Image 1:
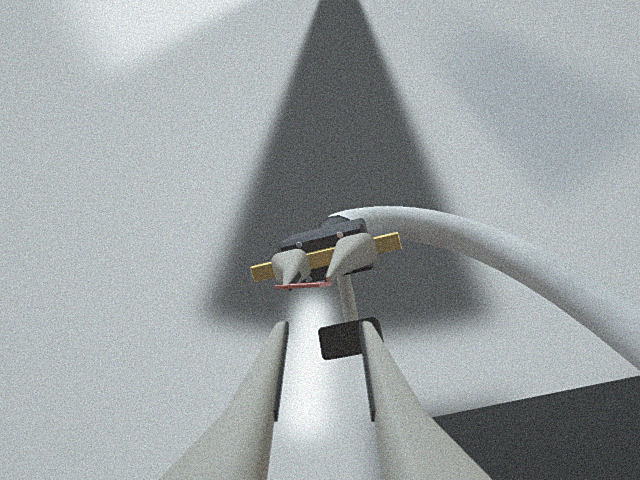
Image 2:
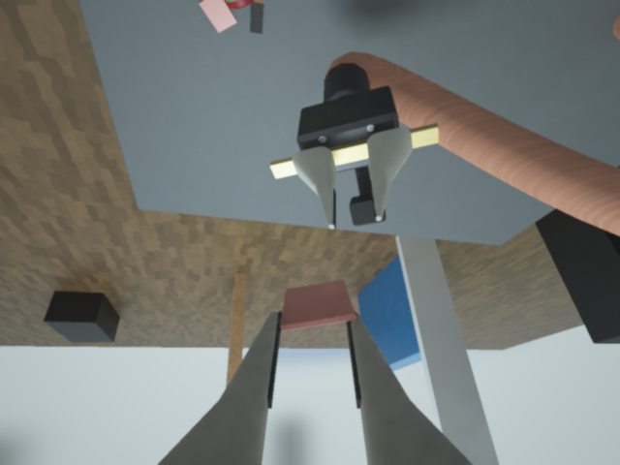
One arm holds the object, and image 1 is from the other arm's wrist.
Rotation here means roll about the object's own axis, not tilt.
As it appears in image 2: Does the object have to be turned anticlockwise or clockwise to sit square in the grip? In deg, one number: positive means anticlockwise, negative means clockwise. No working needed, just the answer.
-9.2
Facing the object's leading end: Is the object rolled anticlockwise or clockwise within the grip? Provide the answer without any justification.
Clockwise
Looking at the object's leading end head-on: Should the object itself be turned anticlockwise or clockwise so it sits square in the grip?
Anticlockwise
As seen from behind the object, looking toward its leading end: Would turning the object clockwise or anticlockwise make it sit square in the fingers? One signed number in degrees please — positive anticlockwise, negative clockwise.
-9.2
